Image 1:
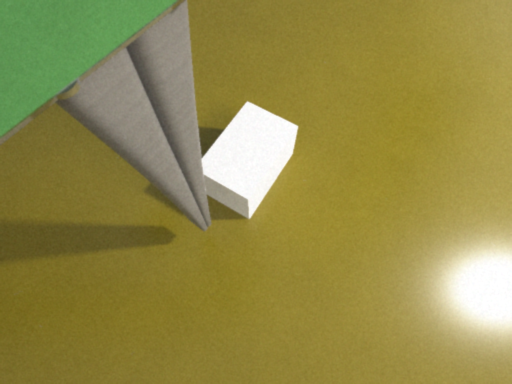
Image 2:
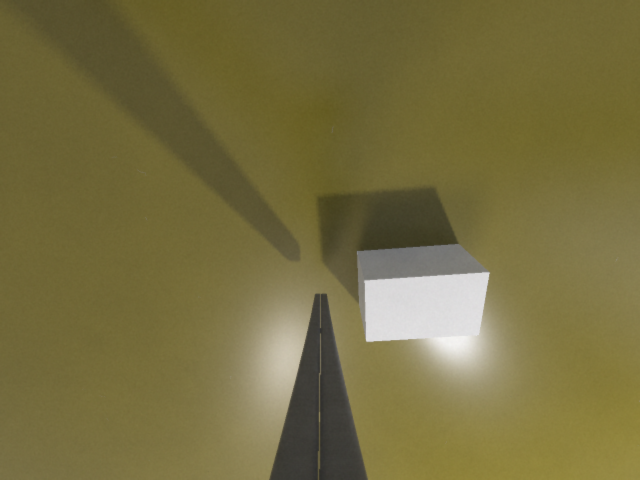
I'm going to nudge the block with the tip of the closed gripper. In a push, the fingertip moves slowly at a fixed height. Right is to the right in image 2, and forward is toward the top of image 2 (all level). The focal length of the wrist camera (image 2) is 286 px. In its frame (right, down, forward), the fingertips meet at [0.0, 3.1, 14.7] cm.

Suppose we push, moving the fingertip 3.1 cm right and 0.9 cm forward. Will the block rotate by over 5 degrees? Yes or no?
Yes

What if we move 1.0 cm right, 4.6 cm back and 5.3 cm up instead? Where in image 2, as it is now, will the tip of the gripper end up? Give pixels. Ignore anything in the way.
[343, 471]

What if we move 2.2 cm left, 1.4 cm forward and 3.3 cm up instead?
[264, 320]

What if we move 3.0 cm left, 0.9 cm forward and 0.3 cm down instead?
[262, 282]
